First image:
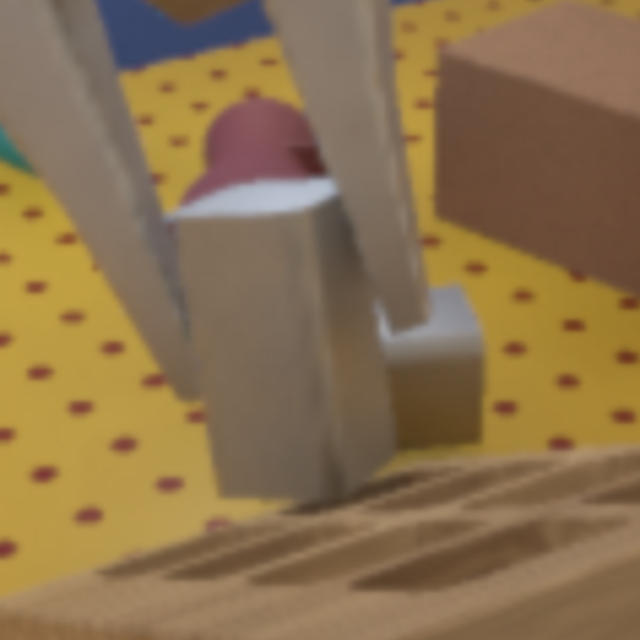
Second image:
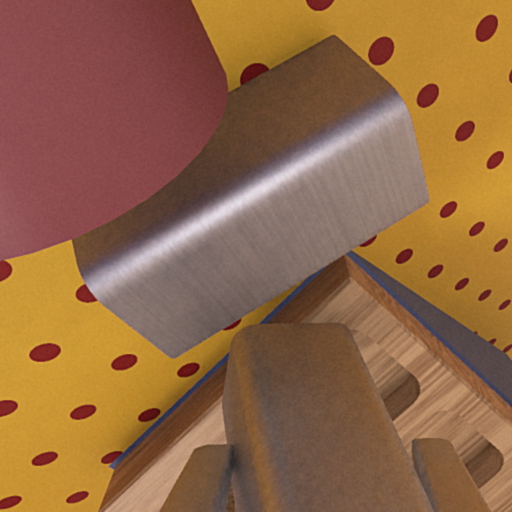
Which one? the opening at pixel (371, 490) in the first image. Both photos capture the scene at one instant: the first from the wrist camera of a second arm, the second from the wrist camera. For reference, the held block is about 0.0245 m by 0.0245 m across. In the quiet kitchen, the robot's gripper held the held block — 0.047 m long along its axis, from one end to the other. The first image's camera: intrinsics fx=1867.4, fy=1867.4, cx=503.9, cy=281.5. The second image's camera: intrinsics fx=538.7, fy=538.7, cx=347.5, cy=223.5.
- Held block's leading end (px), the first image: (308, 473)
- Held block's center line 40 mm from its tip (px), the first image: (273, 238)
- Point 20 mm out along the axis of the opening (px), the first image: (338, 368)
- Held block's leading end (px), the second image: (286, 370)
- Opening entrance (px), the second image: (348, 394)
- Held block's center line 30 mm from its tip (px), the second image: (324, 503)
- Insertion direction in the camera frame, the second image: [-0.12, -0.32, 0.94]
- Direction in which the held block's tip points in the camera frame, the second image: [-0.29, -0.48, 0.83]
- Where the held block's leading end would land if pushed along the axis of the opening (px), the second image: (286, 359)
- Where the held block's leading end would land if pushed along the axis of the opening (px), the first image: (315, 497)
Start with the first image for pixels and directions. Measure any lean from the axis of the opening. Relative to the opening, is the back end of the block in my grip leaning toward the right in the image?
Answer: Yes
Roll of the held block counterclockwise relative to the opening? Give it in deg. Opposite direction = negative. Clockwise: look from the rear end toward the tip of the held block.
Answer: +36
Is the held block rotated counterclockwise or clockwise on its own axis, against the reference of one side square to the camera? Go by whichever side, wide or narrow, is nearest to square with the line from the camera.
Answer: Clockwise
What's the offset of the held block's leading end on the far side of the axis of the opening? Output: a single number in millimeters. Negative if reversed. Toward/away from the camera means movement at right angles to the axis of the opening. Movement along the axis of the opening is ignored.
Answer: +13.8
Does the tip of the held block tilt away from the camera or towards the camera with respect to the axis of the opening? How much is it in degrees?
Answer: Away, 14 degrees
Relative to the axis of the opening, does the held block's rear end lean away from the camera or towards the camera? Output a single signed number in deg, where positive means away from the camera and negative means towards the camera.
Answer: -14
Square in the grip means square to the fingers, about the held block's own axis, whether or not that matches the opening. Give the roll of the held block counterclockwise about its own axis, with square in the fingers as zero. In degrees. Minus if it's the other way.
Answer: -12
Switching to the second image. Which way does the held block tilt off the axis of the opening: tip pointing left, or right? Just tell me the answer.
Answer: Left
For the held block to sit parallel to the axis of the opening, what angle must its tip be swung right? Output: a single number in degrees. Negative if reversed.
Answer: +10
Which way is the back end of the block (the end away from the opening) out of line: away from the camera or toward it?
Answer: Away from the camera
